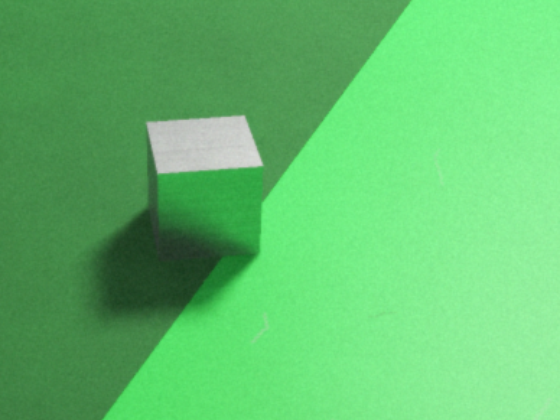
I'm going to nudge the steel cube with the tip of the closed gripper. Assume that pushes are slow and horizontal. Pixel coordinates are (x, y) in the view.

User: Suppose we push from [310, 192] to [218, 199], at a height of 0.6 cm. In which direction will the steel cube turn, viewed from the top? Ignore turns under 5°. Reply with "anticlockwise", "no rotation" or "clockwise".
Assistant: anticlockwise
